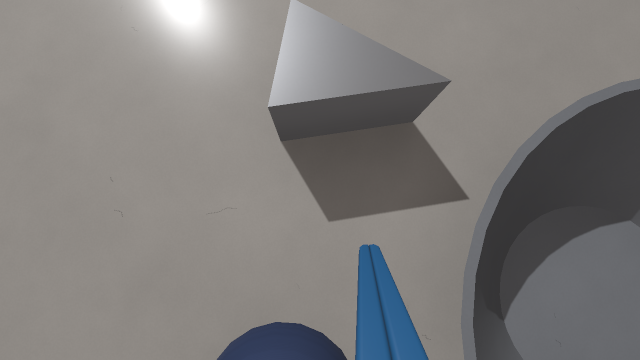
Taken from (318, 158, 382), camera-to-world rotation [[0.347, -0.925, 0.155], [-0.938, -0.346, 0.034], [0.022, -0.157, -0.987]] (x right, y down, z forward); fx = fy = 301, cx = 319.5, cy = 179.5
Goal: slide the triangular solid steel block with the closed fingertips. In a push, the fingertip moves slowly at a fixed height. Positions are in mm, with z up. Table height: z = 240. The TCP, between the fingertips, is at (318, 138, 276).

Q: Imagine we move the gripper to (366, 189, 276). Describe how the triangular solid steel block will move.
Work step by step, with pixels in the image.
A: The push goes from (368, 248) to (280, 79).
In the image, it goes mostly up.
The center of mass is at (333, 87). Projected to the push's height, it's at (335, 69).
The push's line passes left of the center of mass.
Pushing up, left of the center of mass, turns it clockwise.
Answer: It slides, and turns clockwise by about 25° (seen from above).

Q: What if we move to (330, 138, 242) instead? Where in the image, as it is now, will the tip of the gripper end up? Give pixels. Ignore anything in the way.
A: (362, 220)

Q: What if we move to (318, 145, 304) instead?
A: (361, 245)
